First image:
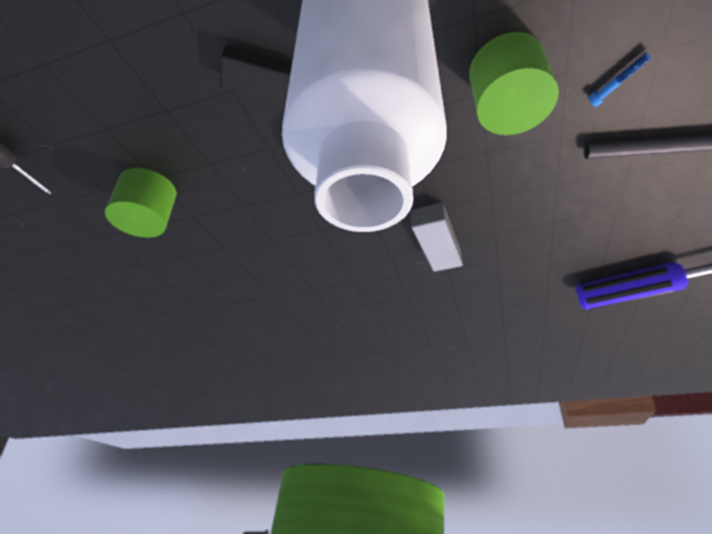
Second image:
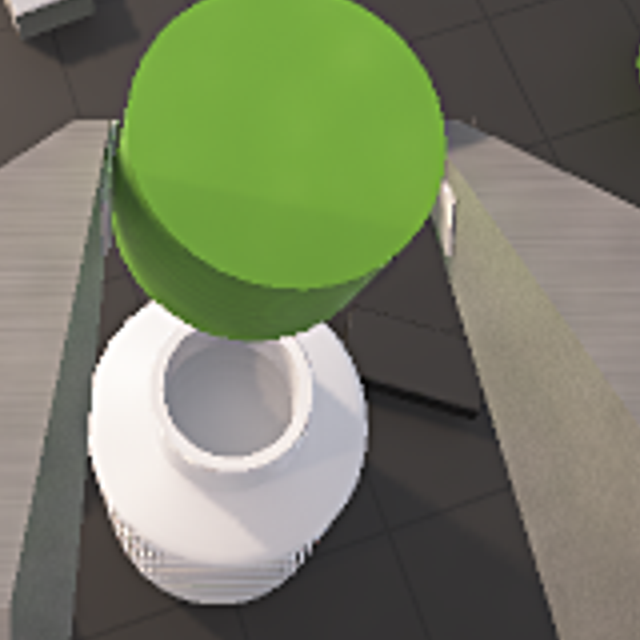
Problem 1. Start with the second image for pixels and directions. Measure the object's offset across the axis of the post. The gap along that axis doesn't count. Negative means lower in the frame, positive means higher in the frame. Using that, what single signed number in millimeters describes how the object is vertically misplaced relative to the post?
+5.8 mm

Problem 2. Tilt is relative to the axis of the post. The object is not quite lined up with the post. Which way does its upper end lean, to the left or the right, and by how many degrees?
To the right, 6°

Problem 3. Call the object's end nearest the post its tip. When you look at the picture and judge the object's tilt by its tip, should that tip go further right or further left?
The tip should go further right.

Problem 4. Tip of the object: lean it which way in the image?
Right

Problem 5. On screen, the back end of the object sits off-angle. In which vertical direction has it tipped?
Down
